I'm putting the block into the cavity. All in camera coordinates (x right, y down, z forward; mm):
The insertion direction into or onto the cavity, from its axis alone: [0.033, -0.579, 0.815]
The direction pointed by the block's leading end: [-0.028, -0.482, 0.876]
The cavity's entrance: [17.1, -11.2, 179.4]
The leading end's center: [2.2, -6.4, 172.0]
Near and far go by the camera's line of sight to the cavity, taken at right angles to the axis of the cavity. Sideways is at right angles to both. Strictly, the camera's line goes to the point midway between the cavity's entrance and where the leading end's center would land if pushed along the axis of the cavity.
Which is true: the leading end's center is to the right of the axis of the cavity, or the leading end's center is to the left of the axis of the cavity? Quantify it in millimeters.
14.6 mm left

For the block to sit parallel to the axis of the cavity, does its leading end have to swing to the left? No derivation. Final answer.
No

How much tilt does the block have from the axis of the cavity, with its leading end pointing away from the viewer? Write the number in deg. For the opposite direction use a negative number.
6

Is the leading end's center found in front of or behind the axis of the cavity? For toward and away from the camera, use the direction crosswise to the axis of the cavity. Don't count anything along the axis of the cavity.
In front
